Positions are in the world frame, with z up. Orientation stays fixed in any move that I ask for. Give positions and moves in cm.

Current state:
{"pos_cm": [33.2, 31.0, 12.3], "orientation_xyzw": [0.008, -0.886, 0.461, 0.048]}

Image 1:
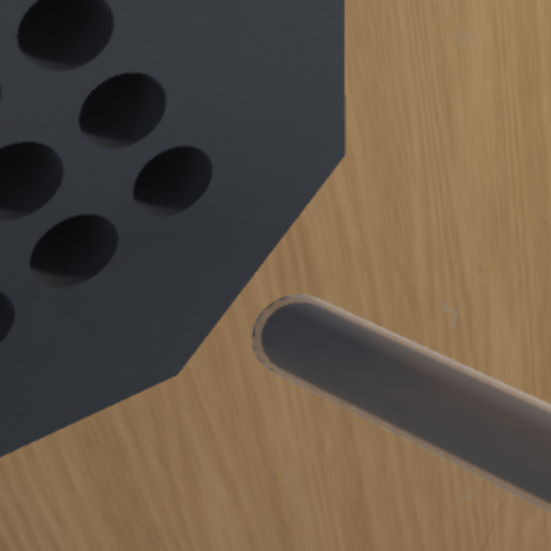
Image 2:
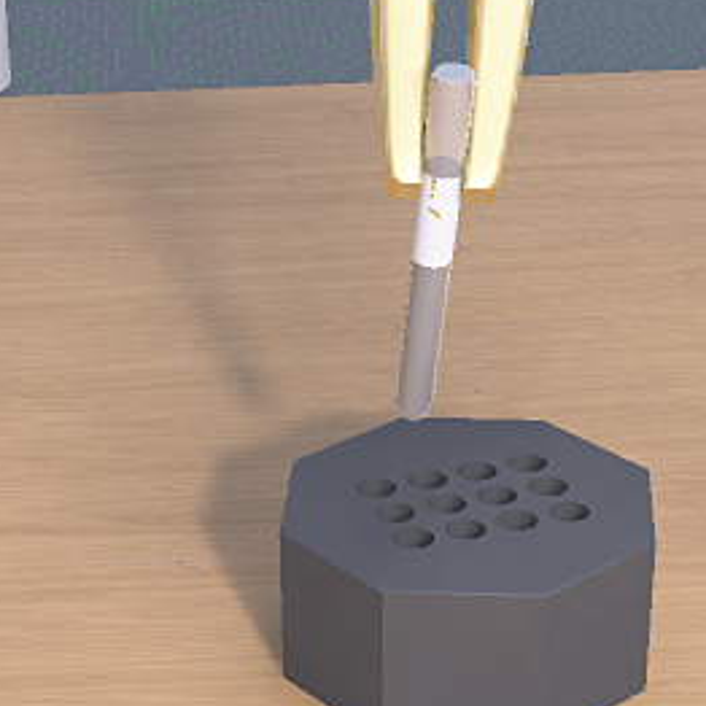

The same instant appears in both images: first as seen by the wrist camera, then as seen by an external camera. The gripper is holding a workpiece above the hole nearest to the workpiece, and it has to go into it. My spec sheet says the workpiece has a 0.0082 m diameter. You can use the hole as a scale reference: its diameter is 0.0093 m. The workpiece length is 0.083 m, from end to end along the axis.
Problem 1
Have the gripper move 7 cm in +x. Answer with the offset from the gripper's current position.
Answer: [7.0, 0.0, 0.0]

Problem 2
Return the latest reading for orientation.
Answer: [0.008, -0.886, 0.461, 0.048]
